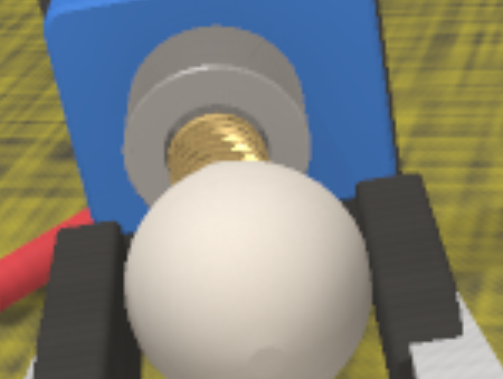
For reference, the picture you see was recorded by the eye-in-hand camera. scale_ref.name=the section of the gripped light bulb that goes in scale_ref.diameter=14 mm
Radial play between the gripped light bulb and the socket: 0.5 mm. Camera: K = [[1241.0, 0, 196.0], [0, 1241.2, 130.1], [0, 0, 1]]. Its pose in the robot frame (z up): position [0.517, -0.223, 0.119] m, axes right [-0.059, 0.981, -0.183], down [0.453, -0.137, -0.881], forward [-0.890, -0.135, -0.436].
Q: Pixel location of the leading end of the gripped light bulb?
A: (215, 154)

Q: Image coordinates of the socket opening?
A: (216, 152)

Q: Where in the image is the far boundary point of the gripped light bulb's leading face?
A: (215, 194)

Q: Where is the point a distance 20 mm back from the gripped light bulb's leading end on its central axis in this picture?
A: (234, 232)

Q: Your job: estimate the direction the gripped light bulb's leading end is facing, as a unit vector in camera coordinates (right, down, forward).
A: [-0.11, -0.48, 0.87]

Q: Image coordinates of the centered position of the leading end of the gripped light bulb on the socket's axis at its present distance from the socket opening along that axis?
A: (216, 155)

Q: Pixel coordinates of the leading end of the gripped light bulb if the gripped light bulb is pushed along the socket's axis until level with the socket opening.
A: (215, 151)

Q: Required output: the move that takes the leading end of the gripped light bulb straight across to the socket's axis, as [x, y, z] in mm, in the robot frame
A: [0.0, 0.2, -0.3]

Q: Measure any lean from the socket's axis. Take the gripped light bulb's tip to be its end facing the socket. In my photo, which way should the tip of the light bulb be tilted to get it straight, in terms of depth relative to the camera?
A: Away from the camera

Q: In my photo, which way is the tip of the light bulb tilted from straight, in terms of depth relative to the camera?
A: Toward the camera

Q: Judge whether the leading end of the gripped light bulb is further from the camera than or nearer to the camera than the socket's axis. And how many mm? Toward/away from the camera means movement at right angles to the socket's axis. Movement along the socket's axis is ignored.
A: nearer, 0.2 mm

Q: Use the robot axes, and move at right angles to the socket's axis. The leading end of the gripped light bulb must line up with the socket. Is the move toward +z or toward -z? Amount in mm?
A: -z, 0.3 mm

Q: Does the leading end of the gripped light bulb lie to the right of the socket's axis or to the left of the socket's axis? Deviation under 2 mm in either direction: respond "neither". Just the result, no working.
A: neither

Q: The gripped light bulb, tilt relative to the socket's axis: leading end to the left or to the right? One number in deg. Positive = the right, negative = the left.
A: -7

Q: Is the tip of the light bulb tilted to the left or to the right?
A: The tip is tilted to the left.

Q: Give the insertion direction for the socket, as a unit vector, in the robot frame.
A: [-1.00, -0.05, 0.00]
